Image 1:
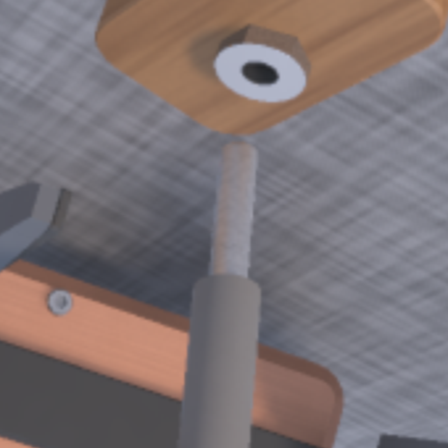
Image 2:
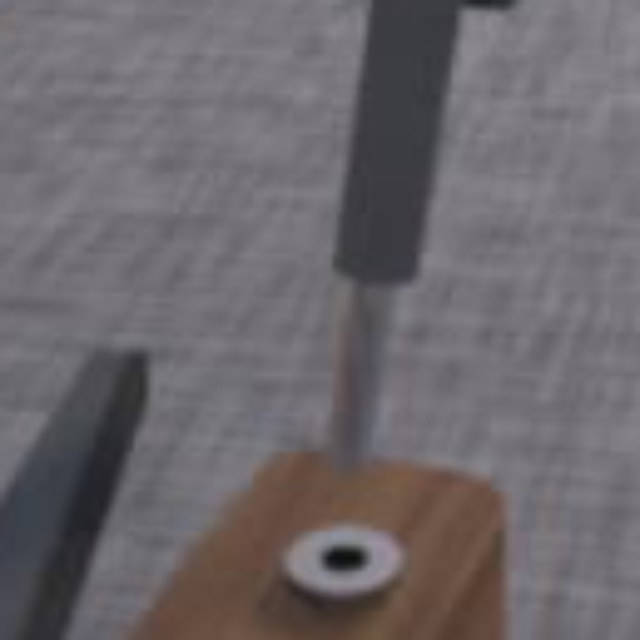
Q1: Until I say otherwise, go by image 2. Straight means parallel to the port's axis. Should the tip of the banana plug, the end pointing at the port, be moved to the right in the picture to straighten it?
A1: Yes
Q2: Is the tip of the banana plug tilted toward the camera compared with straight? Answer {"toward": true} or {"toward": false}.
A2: {"toward": true}
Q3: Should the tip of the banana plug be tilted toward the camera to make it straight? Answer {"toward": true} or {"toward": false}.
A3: {"toward": false}
